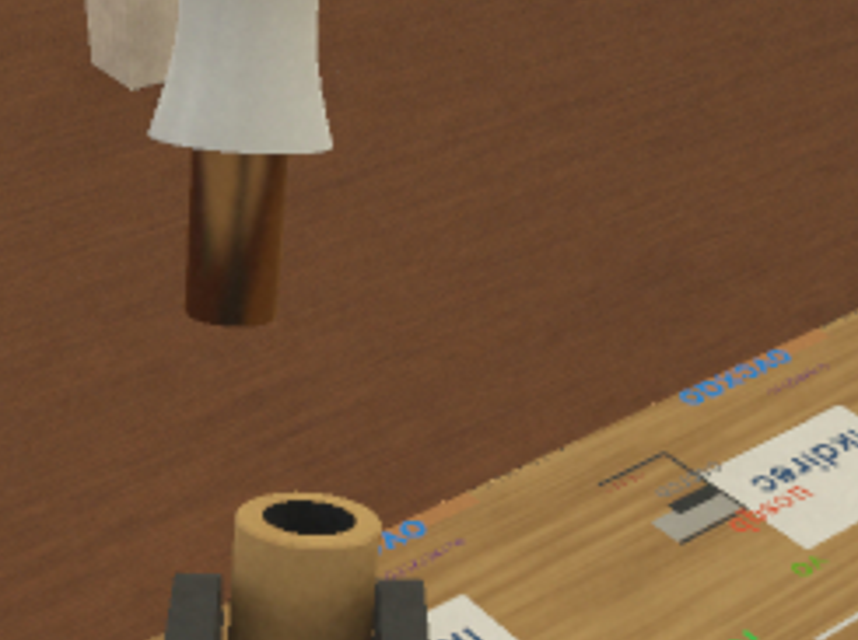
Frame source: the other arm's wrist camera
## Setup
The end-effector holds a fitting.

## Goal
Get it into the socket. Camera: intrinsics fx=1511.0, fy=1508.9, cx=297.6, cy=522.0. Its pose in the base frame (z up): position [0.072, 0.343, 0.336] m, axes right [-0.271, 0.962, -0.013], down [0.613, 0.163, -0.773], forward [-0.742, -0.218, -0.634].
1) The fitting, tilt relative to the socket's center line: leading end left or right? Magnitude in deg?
0°
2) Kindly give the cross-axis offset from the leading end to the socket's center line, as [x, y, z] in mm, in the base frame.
[-10.8, 7.2, -3.5]
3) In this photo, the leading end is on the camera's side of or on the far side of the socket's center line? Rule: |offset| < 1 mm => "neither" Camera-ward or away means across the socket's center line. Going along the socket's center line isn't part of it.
camera's side
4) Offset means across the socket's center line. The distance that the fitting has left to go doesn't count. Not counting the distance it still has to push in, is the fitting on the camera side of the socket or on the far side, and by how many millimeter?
On the camera side, 9.1 mm.
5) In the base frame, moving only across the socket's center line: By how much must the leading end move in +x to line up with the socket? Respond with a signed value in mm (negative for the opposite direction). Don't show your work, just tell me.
-10.8
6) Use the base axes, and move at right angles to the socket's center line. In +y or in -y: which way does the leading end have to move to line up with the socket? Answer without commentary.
+y
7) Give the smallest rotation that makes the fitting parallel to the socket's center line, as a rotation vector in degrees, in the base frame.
[0, 0, 0]
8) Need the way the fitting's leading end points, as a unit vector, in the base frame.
[0.31, 0.00, -0.95]
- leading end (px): [230, 315]
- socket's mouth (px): [309, 517]
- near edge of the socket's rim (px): [309, 535]
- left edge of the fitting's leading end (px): [186, 312]
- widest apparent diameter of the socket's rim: 95 px
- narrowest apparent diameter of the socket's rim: 35 px
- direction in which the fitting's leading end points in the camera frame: [-0.07, 0.93, 0.37]
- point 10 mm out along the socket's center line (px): [316, 434]
